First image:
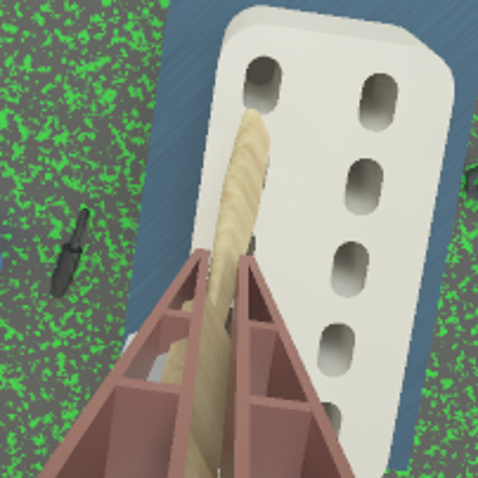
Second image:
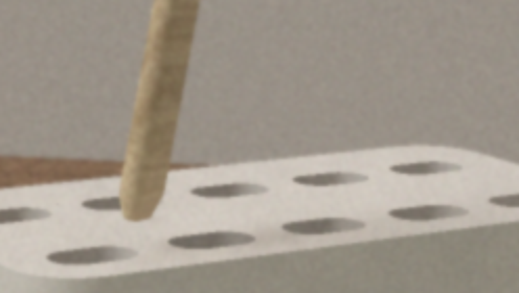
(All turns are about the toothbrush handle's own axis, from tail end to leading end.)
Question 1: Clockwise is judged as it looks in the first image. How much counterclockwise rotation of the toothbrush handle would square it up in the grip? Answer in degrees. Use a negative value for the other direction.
-32
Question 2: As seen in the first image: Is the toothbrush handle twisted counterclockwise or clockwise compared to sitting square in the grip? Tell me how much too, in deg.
32° counterclockwise
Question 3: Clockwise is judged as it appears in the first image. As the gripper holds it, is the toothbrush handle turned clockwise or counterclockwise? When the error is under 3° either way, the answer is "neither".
counterclockwise
